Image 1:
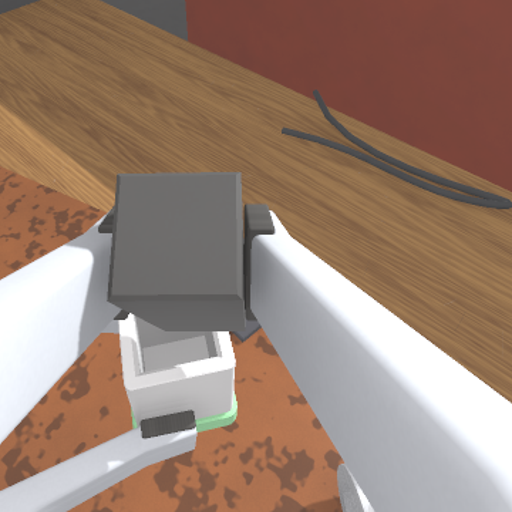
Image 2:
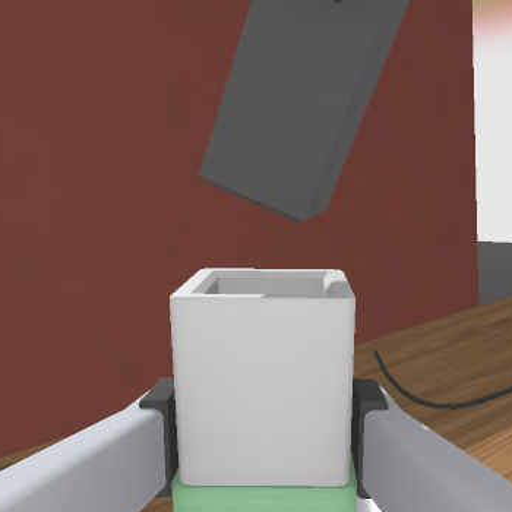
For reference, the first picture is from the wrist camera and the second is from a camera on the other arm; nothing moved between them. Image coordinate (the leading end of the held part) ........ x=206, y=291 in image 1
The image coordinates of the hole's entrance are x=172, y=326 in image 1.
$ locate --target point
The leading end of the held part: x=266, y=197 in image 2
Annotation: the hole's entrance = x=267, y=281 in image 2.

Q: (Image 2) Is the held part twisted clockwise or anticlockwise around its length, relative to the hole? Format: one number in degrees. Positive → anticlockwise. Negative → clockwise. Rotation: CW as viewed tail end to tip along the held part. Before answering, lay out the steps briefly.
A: Across its tip, its midline runs from x=222, y=178 to x=310, y=217
Matched to the hole, that would run from x=219, y=179 to x=311, y=215
So it's rolled about 13° clockwise
Answer: -13
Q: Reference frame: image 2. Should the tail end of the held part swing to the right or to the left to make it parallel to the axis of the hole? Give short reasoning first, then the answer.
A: Tip at x=266, y=197
30 mm back along its center line: x=319, y=47
If it were straight, that would be at x=264, y=39
The difference has a component of 53.6 px to the right
At about 5.21 px/mm, that's 53.6 / 5.21 = 10.3 mm
Its tail end leans asin(10.3 / 30) = 20° that way, so its tip points to the left
Answer: left
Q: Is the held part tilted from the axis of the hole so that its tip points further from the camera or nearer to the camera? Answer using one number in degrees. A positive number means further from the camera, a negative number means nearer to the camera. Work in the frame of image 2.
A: 9
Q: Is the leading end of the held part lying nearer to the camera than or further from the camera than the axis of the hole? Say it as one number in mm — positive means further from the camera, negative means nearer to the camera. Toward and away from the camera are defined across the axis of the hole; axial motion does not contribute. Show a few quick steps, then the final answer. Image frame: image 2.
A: Image 2: tip at x=266, y=197, hole at x=267, y=281
Image 1: tip at x=206, y=291, hole at x=172, y=326
Let g be the gap along the axis, d the offset away from image 2's camera, and s the offset to the right in image 2
s ≈ -0.1 mm
In image 2 it looks 17.4 mm out along the axis: 0.98 g + 0.18 d = 17.4
In image 1 it looks 10.7 mm across the axis (right is positive): 1.0 d + 0.1 s = 10.7
Solving: g = 15.8 mm, d = 10.7 mm
Answer: 10.7
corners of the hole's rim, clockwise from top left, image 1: x=131, y=300, x=202, y=286, x=217, y=354, x=139, y=371
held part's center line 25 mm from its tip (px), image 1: x=198, y=276
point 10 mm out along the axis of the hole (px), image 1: x=170, y=310
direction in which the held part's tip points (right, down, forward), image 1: [0.04, 0.38, 0.92]
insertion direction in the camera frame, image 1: [-0.01, 0.70, 0.72]
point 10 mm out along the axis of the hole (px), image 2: x=267, y=230
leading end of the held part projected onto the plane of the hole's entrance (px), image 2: x=266, y=272
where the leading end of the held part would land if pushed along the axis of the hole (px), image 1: x=206, y=317
